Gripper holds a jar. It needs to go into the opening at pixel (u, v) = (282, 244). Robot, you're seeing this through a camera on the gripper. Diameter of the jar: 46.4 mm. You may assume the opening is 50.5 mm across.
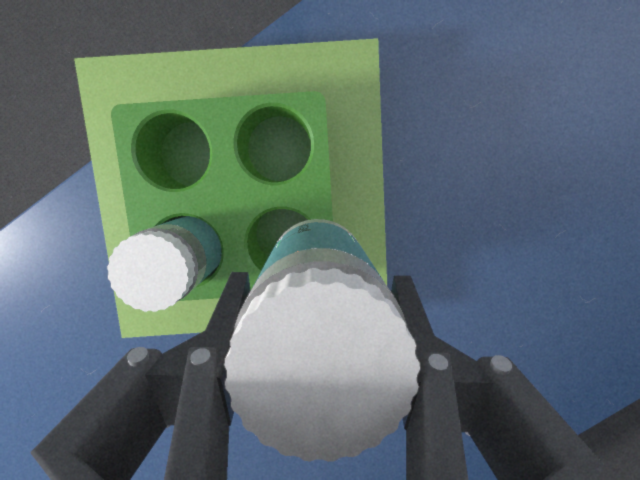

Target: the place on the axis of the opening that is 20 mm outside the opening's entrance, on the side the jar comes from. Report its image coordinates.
(279, 250)

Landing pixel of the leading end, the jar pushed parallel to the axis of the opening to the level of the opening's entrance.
(316, 238)

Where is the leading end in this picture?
(317, 264)

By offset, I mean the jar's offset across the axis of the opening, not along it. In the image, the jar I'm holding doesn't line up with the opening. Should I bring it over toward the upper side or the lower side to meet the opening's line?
lower

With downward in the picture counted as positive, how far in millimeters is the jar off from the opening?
-4.3 mm

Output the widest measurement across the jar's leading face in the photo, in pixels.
83

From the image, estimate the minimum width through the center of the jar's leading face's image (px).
81

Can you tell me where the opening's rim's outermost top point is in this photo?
(281, 209)

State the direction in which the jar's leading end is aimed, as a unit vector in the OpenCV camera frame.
[-0.02, -0.17, 0.98]

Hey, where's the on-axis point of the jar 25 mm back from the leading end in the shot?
(318, 277)

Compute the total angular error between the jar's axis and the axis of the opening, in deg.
0.0
